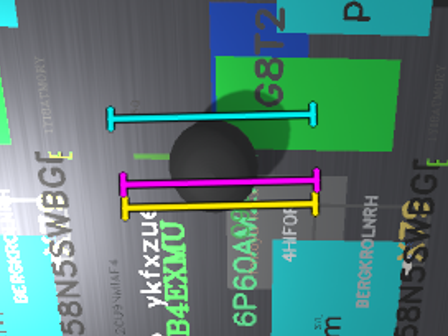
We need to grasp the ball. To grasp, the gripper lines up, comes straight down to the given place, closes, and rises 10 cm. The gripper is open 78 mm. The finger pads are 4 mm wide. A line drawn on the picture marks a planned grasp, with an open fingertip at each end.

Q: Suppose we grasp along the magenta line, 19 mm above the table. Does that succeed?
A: Yes
